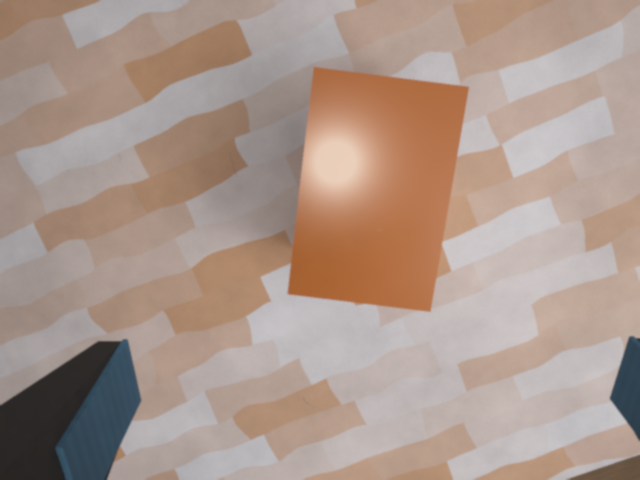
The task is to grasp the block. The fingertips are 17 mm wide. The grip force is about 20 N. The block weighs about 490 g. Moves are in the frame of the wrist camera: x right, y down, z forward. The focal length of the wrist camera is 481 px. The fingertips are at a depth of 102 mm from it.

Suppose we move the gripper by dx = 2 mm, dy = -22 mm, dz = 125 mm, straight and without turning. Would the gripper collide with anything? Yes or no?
No
